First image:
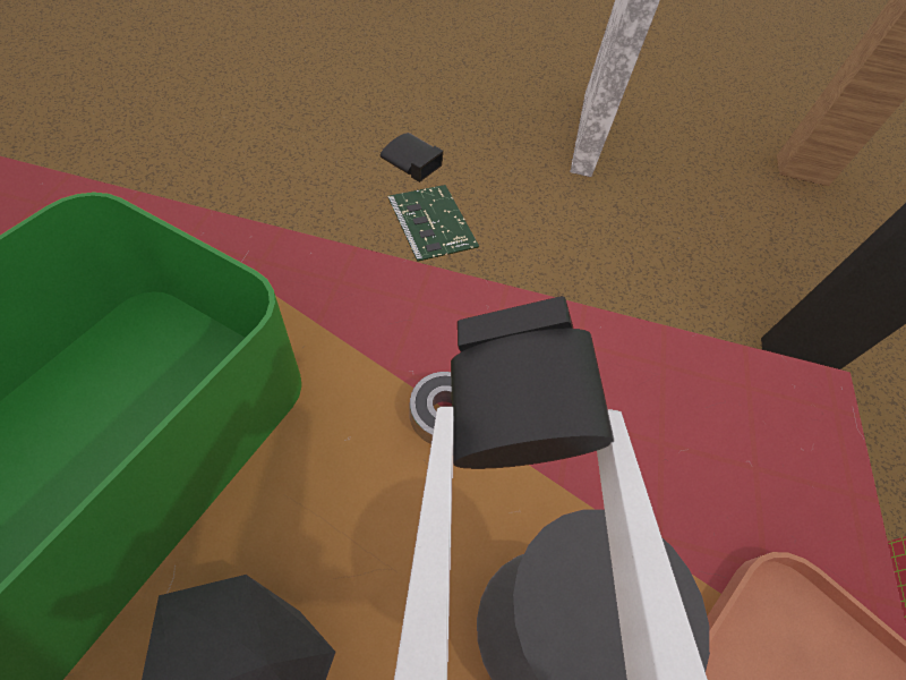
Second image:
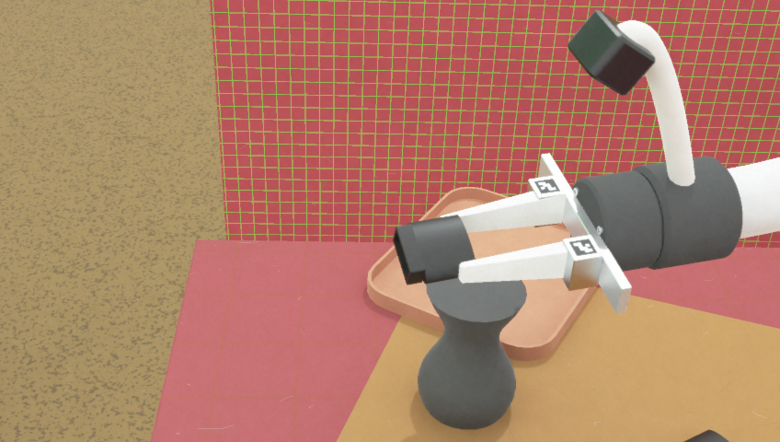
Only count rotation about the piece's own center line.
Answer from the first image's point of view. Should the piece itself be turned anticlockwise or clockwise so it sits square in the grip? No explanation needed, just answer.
Clockwise
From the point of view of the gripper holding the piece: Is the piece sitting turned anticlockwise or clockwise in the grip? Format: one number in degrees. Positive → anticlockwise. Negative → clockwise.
19.0
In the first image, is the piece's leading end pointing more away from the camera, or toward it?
Away
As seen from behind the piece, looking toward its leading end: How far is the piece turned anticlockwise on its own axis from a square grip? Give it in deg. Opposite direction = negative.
19.0
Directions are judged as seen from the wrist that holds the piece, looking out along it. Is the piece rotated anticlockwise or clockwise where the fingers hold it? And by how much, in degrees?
Anticlockwise, 19.0 degrees
